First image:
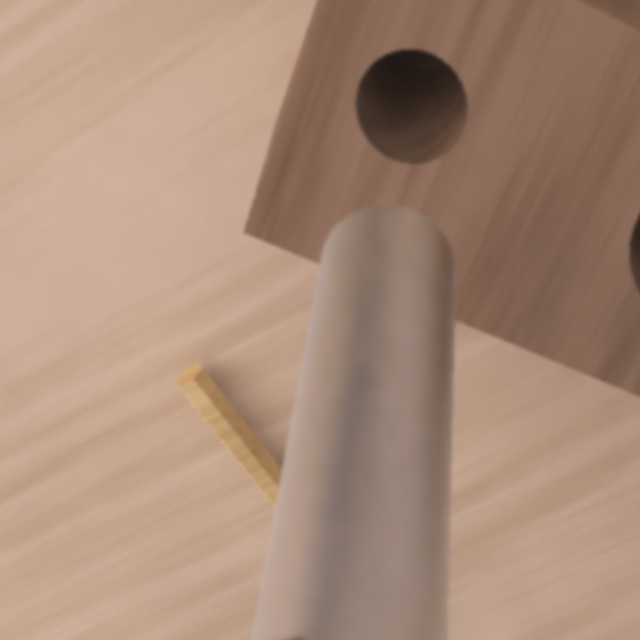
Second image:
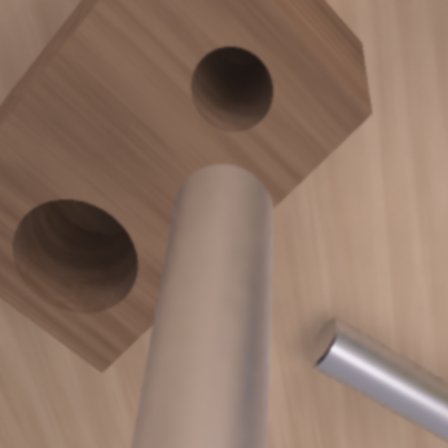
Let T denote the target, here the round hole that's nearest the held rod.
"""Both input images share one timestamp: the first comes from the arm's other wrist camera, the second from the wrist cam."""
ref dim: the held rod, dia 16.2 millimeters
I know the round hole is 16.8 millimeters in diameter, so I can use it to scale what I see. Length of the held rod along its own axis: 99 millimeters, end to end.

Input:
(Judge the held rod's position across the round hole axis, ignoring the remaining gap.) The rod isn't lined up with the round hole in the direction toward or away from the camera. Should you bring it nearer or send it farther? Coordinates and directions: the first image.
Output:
Farther
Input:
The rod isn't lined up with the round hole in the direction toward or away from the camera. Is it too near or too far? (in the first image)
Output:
Too near
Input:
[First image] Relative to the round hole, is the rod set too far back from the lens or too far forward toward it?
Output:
Too far forward toward the lens, 1 mm.
